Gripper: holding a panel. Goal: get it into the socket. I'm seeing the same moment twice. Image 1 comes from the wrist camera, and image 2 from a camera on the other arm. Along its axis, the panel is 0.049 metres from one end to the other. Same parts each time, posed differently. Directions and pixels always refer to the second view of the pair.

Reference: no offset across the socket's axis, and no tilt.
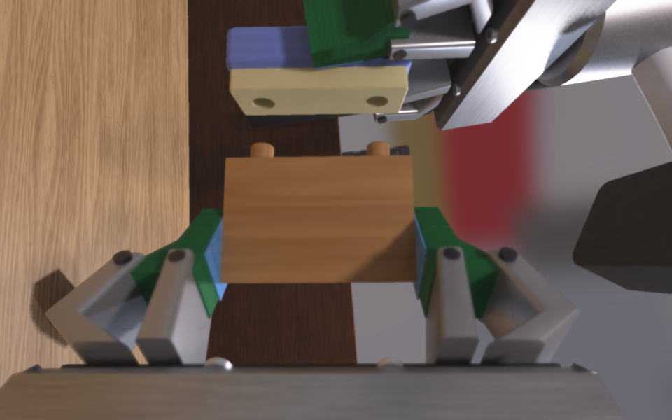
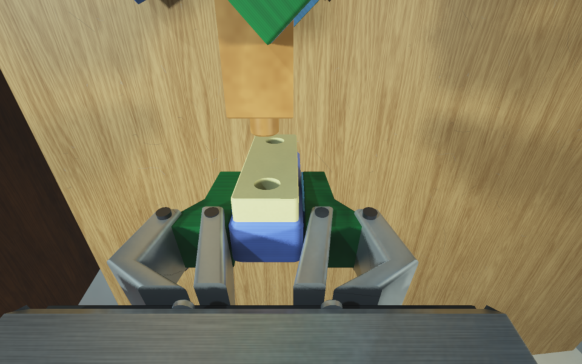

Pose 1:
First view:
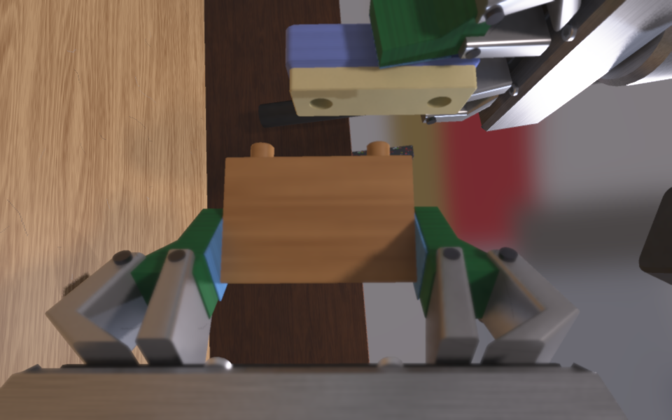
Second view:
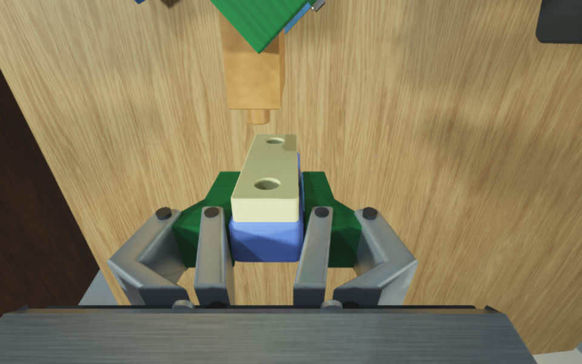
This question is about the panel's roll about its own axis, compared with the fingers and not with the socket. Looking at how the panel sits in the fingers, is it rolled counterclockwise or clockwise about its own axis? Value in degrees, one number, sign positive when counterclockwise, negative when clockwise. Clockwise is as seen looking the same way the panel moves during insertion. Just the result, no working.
0
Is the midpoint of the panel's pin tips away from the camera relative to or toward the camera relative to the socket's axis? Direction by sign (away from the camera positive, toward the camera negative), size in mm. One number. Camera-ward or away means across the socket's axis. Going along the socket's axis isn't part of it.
22
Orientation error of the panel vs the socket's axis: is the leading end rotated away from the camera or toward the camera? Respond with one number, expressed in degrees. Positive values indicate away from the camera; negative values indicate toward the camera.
0
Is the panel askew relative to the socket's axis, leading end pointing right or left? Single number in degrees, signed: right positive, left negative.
0
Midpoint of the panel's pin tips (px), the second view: [264, 109]

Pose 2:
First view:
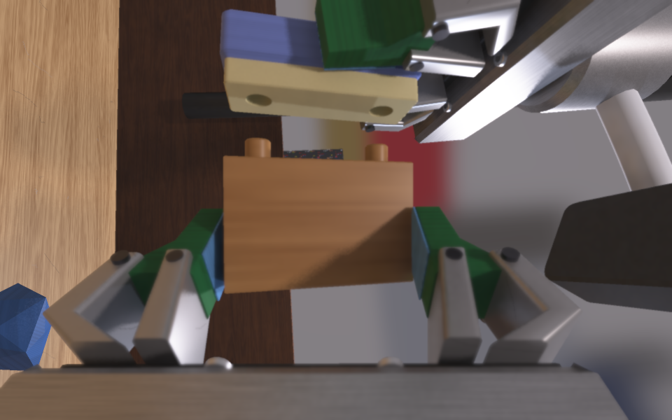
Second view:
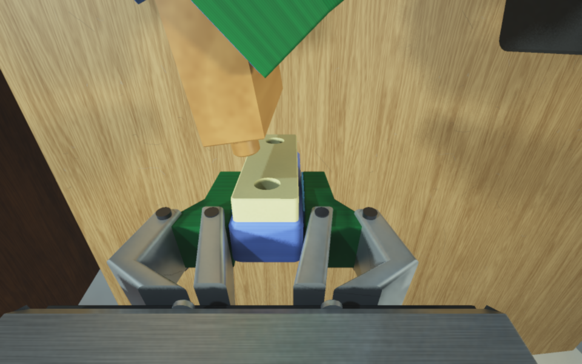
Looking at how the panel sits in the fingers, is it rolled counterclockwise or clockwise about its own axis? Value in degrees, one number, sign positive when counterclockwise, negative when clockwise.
-15
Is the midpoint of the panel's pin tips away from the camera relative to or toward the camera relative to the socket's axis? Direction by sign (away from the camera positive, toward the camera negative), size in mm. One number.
1
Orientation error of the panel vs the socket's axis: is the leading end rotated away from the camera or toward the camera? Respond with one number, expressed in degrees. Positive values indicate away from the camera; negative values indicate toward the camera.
1
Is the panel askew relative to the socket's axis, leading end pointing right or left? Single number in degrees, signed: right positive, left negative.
9
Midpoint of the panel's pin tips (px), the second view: [257, 129]

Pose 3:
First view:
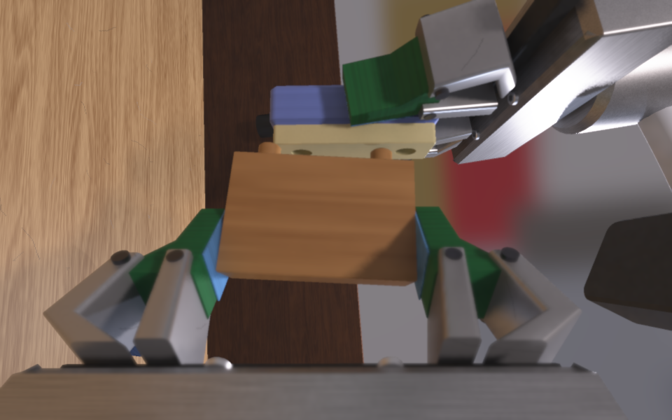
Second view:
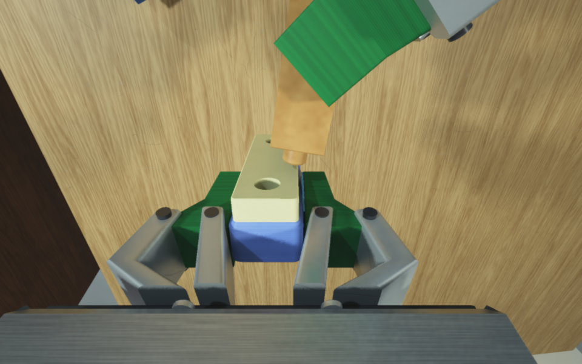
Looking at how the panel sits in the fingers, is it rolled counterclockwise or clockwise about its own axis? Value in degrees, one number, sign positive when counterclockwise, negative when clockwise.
-2
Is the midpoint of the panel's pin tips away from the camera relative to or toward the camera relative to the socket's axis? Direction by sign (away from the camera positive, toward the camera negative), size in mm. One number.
11
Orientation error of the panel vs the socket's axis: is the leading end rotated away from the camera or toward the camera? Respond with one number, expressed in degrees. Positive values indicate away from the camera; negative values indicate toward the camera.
-3
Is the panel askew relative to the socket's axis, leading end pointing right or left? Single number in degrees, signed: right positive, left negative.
-9
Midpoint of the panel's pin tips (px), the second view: [295, 144]
